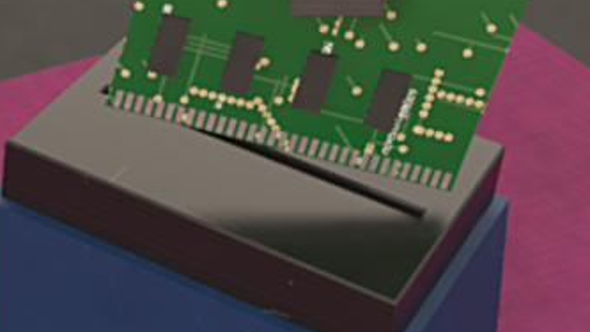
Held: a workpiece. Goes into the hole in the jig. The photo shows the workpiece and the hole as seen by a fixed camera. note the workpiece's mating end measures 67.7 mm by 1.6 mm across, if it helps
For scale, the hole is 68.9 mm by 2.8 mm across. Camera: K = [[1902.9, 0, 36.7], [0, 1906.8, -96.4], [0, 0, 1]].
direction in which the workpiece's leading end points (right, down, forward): [-0.23, 0.87, 0.43]
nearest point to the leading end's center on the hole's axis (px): (262, 112)
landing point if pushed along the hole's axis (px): (272, 183)
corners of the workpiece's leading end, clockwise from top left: (112, 103), (443, 186), (444, 191), (112, 107)
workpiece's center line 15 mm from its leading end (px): (301, 81)
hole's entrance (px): (256, 148)
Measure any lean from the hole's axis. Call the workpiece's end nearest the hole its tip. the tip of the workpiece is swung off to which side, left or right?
left
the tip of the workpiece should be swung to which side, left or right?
right
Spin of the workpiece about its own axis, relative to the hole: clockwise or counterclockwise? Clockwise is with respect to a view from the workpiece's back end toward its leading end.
counterclockwise
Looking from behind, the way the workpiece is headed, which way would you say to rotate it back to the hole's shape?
Clockwise.
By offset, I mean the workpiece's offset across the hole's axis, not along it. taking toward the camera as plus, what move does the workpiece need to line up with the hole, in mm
-10.6 mm
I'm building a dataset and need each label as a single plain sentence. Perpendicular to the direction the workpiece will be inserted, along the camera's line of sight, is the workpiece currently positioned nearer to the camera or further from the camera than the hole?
It is positioned nearer to the camera.
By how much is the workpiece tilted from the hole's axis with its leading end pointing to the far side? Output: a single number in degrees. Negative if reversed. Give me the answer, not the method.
-4
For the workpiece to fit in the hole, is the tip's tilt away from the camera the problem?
No
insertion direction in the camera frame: [-0.07, 0.88, 0.47]
